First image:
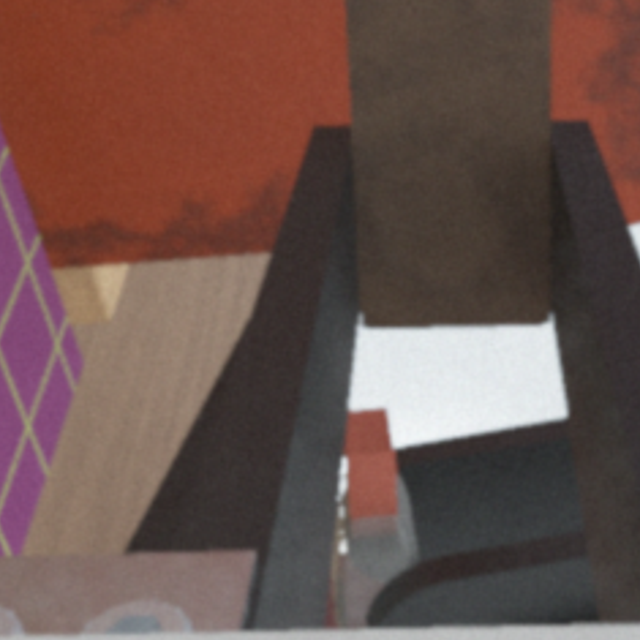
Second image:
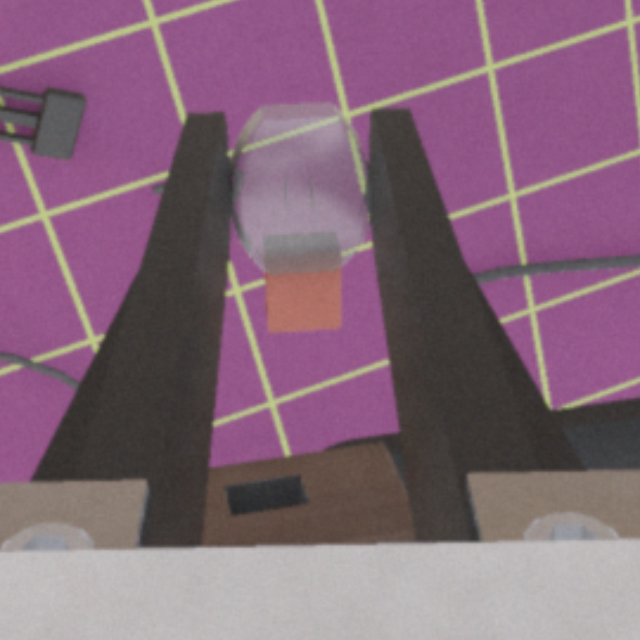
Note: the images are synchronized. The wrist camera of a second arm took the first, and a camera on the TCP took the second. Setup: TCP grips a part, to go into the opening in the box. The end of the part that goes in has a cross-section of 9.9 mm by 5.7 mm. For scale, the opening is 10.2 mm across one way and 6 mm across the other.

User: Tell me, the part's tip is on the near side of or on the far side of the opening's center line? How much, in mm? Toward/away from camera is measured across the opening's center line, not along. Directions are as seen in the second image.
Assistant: far side, 10 mm

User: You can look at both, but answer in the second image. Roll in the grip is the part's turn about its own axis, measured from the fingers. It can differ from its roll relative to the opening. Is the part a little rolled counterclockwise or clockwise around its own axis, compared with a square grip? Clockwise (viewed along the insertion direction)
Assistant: counterclockwise

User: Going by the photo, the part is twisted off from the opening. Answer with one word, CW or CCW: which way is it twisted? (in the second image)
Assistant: CW

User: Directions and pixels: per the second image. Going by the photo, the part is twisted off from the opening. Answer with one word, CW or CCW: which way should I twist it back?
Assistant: CCW

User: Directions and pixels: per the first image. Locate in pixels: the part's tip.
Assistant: (368, 430)

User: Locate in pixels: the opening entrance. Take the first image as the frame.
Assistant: (439, 252)

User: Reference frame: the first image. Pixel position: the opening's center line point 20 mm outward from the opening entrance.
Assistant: (443, 393)

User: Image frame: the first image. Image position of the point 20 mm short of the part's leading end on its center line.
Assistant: (374, 564)

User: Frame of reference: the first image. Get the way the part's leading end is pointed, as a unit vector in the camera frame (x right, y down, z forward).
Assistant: [-0.02, -0.94, -0.34]

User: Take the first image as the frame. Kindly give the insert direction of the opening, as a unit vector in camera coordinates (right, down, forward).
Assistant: [-0.02, -0.94, -0.34]

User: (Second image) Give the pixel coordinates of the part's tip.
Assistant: (303, 320)

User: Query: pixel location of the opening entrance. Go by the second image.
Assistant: (266, 494)

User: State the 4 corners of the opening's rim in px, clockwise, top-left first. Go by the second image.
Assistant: (225, 486), (299, 475), (308, 503), (231, 515)

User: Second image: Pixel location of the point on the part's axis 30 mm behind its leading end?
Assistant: (298, 113)

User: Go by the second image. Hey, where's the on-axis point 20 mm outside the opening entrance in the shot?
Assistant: (261, 364)

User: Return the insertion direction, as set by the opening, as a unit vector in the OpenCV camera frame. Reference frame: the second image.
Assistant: [0.03, 0.95, 0.32]

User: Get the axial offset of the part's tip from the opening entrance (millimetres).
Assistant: 20 mm

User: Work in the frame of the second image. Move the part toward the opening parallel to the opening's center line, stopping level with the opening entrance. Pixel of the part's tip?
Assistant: (306, 445)

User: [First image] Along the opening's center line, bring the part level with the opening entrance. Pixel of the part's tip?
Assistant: (360, 284)
